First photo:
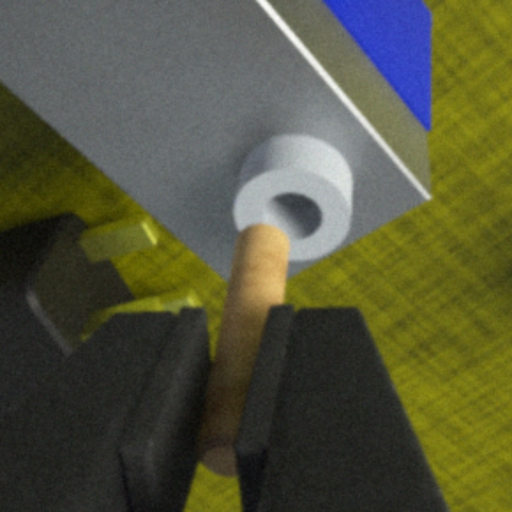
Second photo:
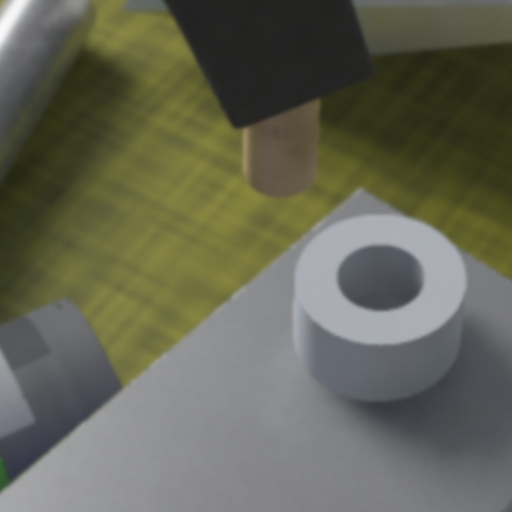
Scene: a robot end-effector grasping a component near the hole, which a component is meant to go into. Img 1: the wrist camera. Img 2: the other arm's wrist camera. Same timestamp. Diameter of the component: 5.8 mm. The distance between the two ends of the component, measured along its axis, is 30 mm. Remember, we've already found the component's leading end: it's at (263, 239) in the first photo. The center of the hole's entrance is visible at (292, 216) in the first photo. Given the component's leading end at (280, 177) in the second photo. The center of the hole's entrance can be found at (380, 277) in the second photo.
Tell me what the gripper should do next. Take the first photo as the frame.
Shift the component 0.30 cm to the right and 0.89 cm further from the camera. Then push it straight in.
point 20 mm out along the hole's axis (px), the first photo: (280, 325)
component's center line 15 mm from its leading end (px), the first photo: (248, 338)
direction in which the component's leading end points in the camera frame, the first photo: [-0.02, -0.68, 0.74]
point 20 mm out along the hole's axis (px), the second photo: (390, 112)
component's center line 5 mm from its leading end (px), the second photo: (281, 133)
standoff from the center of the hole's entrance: 1.61 cm
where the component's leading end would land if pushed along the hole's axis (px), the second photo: (279, 309)
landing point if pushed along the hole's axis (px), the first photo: (276, 156)
